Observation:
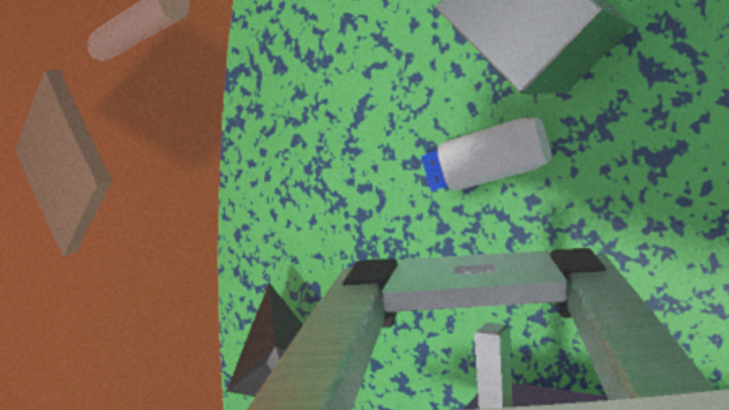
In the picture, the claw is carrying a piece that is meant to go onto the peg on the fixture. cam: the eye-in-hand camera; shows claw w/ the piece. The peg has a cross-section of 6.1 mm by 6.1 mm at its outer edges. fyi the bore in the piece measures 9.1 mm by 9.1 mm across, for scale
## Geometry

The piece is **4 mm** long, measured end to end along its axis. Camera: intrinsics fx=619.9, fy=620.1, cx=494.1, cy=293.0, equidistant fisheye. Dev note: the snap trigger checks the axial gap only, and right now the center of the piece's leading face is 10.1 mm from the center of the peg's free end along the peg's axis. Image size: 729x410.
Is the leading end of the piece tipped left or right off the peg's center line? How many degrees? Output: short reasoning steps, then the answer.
Leading end at (475, 286)
10 mm back along its center line: (472, 242)
If it were straight, that would be at (472, 243)
The difference has a component of 0.2 px left
At about 4.55 px/mm, that's 0.2 / 4.55 = 0.0 mm
Its back end leans asin(0.0 / 10) = 0° that way
Answer: 0°
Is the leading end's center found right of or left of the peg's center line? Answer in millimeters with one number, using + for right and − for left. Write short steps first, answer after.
Leading end at (475, 286), peg at (492, 326)
Gap along the axis ≈ 10.1 mm
Pushed straight on, it lands at (477, 328)
Its miss has a component of 14.7 px left
Scale that way ≈ 4.36 px/mm
Offset = 14.7 / 4.36 = 3.4 mm
Answer: -3.4
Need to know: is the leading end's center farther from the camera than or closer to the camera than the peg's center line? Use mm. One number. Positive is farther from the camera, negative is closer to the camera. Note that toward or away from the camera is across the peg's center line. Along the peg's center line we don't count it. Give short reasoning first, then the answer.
Leading end at (475, 286), peg at (492, 326)
Gap along the axis ≈ 10.1 mm
Pushed straight on, it lands at (477, 328)
Its miss has a component of 1.0 px closer to the camera
Scale that way ≈ 1.57 px/mm
Offset = 1.0 / 1.57 = 0.6 mm
Answer: -0.6
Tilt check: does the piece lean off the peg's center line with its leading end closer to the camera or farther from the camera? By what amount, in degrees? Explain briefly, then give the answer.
If it were straight, the piece would be seen about 73° from end-on
It's seen about 77° from end-on
Its back end leans 77 - 73 = 4° farther from the camera, so its leading end points closer to the camera
Answer: 4° closer
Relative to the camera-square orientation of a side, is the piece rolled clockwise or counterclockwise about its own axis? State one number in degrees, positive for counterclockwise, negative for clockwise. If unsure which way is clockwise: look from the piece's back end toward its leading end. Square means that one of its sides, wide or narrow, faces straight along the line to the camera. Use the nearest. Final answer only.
-1
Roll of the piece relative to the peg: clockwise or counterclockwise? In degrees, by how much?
26° counterclockwise
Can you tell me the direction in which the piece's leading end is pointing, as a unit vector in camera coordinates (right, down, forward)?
[0.05, 0.97, 0.24]
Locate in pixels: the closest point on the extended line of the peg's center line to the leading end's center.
(489, 285)
